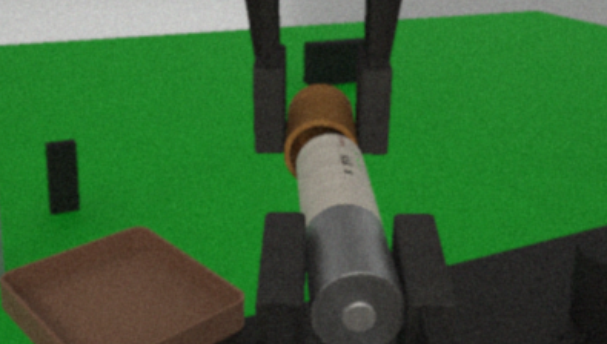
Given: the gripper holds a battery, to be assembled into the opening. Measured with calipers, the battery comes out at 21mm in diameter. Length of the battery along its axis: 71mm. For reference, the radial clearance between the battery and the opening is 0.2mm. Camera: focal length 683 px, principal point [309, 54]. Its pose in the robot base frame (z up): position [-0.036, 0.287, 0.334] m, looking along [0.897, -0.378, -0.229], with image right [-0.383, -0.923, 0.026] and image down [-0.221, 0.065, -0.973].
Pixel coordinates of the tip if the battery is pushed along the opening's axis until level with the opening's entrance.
[328, 145]

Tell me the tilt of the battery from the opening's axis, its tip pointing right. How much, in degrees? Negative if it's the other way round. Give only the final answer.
-4

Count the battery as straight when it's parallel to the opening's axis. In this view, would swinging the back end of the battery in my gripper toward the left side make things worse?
No

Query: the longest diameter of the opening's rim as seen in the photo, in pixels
64 px

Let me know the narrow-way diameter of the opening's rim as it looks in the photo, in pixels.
57 px

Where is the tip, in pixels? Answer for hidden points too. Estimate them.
[329, 164]

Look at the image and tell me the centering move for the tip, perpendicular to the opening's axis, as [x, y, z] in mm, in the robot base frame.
[1.2, 2.1, -3.5]

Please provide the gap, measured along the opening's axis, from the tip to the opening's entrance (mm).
13.4 mm

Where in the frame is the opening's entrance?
[321, 154]

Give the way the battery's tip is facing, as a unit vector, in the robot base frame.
[0.94, -0.32, 0.09]

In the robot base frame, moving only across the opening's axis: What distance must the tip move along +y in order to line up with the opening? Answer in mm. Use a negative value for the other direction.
+2.1

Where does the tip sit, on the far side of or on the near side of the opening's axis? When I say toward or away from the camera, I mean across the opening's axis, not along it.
Near side

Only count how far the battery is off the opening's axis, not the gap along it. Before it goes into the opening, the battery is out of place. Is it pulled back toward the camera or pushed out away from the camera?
Pulled back
